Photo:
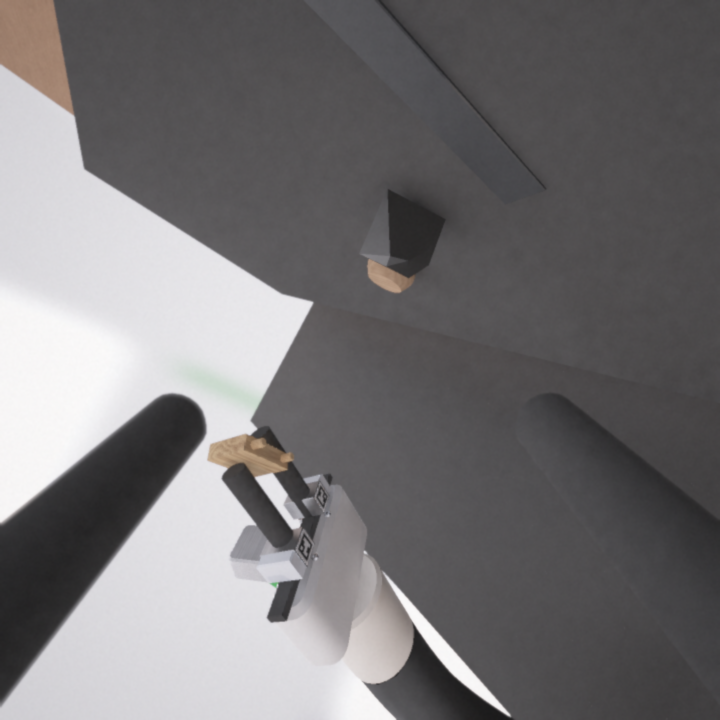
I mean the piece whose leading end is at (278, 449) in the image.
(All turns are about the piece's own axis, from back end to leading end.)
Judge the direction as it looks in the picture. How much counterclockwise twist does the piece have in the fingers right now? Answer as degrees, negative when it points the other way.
31

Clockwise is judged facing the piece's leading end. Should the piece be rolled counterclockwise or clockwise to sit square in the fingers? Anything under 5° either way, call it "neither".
Clockwise

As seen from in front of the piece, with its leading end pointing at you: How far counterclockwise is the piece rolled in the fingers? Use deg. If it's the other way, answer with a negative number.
31

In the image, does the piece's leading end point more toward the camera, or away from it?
Toward
